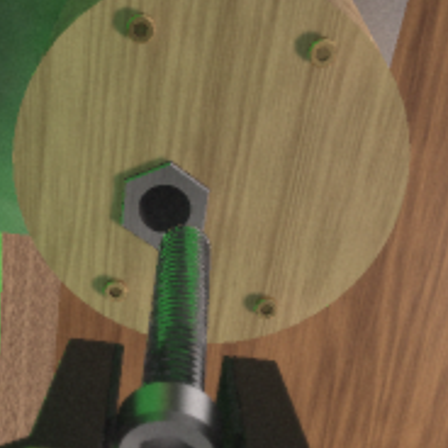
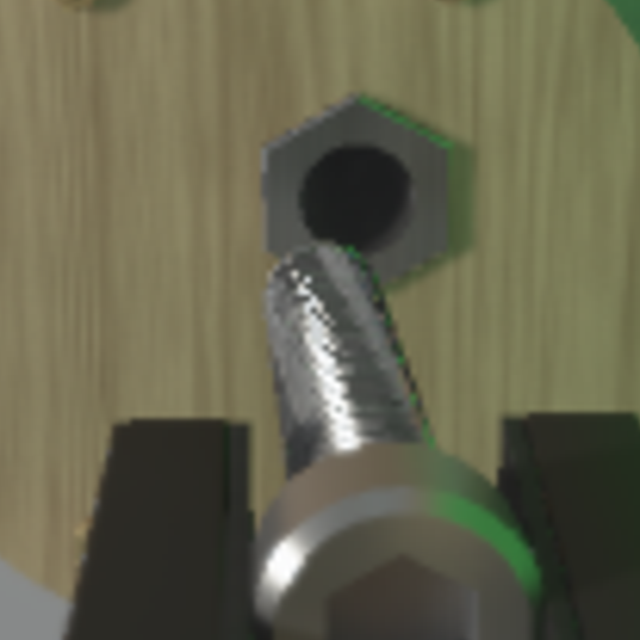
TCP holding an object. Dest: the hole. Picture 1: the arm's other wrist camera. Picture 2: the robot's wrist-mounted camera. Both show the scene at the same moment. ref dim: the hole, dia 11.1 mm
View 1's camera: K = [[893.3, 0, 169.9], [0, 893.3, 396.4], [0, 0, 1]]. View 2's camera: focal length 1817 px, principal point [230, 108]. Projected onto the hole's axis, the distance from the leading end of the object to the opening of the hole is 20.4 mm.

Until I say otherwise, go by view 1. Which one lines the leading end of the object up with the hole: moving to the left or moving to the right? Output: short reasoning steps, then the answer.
Tip at [185, 246], hole at [164, 209]
Gap along the axis ≈ 20.4 mm
Pushed straight in, it lands at [186, 199]
Its miss has a component of 21.0 px to the right
Scale that way ≈ 4.78 px/mm
Offset = 21.0 / 4.78 = 4.4 mm
=> Left
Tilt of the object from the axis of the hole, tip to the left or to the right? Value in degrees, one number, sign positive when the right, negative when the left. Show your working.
Tip at [185, 246]
50 mm back along its center line: [170, 415]
If it were straight, that would be at [182, 410]
The difference has a component of 11.5 px to the left
At about 6.83 px/mm, that's 11.5 / 6.83 = 1.7 mm
Its back end leans asin(1.7 / 50) = 2° that way, so its tip points to the right
=> 2
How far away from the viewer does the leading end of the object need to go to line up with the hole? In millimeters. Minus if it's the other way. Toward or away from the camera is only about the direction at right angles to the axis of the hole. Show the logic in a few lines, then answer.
View 1: tip at [185, 246], hole at [164, 209]
View 2: tip at [322, 296], hole at [357, 200]
Let g be the gap along the axis, d the offset away from view 1's camera, and s the offset to the right in view 1
s ≈ 4.4 mm
In view 1 it looks 6.8 mm out along the axis: 0.44 g + 0.9 d - 0.02 s = 6.8
In view 2 it looks 7.4 mm out along the axis: 0.28 g - 0.96 d - 0.11 s = 7.4
Solving: g = 20.3 mm, d = -2.3 mm
=> 2.3
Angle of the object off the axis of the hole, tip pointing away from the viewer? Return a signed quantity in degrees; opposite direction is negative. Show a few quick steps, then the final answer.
If it were straight, the object would be seen about 28° from end-on
It's seen about 29° from end-on
Its back end leans 29 - 28 = 1° away from the viewer, so its tip points toward the viewer
=> -1
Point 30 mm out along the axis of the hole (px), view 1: [160, 282]
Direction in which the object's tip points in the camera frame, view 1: [0.06, -0.63, 0.78]
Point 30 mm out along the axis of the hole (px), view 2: [379, 302]
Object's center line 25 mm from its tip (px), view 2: [347, 402]
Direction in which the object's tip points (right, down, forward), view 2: [-0.02, -0.20, 0.98]
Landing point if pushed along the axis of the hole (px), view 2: [313, 227]
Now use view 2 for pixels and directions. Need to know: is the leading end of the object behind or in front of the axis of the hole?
Behind
